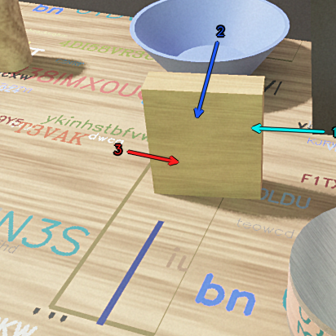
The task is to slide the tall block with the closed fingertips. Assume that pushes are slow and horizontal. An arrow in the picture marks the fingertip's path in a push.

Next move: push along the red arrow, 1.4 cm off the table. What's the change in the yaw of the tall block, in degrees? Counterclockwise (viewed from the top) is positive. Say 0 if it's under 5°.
0
